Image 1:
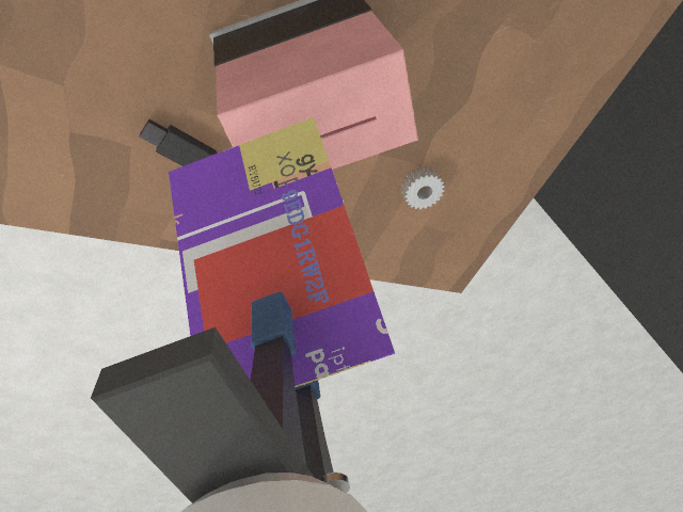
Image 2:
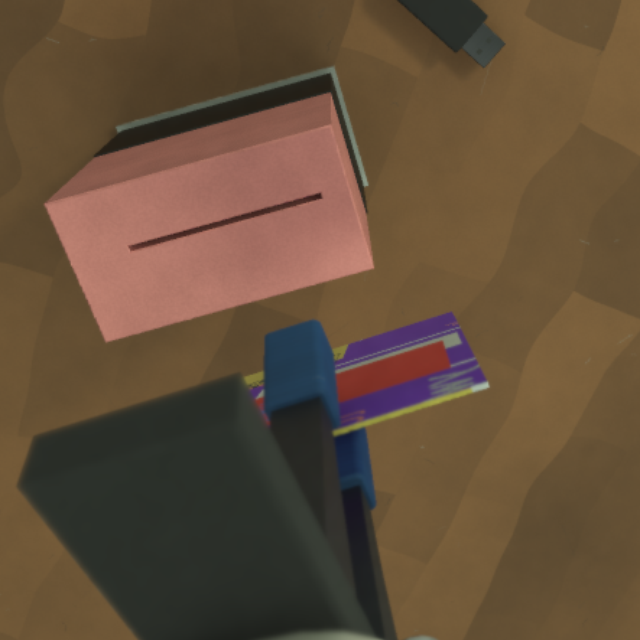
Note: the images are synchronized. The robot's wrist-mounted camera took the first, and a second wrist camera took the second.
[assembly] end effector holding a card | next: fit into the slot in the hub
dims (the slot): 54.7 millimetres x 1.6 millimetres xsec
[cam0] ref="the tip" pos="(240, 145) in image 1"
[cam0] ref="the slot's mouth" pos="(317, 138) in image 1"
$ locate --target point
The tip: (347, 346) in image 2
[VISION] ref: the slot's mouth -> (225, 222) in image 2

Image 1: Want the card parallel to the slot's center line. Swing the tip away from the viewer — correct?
Yes
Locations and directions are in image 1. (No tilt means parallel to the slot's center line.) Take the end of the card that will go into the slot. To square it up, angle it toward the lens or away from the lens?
Away from the lens
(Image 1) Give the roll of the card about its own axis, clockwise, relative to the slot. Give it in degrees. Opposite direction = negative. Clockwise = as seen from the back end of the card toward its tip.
-2
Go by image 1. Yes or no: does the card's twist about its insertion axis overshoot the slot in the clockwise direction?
No
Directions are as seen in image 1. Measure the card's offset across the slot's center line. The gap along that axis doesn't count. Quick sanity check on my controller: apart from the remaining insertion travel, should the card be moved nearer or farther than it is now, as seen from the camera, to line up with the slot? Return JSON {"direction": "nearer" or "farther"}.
{"direction": "farther"}
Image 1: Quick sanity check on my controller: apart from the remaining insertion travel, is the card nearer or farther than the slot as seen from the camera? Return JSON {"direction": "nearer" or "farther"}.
{"direction": "nearer"}
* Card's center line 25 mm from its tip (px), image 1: (254, 202)
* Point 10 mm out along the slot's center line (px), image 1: (321, 150)
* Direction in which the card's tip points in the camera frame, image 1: [-0.27, -0.84, 0.47]
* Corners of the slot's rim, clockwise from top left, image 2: (130, 246), (317, 194), (319, 199), (132, 251)
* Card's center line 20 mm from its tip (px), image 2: (341, 360)
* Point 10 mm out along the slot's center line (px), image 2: (220, 234)
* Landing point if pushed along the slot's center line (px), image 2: (344, 289)
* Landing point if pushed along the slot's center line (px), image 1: (236, 99)
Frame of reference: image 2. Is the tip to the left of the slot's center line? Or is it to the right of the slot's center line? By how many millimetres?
Right, 35.3 mm
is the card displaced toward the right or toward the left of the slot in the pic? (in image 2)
toward the right
